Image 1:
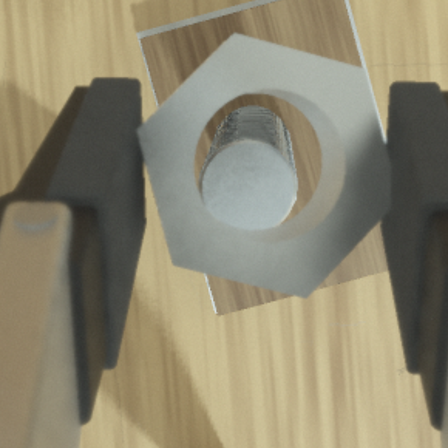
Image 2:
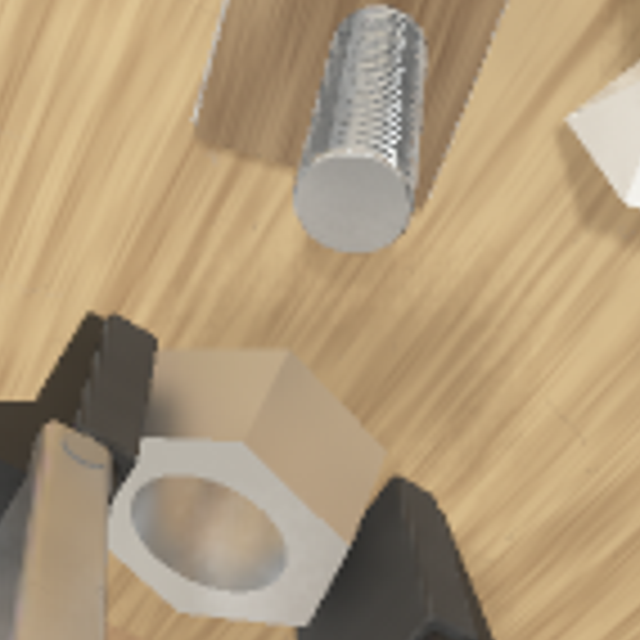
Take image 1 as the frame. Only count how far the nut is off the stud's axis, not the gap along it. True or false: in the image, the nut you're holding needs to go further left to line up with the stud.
True
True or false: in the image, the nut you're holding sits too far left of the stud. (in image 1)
False
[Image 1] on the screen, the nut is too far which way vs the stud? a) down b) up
b
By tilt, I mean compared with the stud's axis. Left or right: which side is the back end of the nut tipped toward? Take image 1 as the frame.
Right
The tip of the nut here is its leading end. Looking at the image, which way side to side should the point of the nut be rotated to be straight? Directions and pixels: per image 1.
Right
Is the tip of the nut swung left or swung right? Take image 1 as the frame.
It's swung left.
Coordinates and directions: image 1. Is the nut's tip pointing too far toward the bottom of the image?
Yes
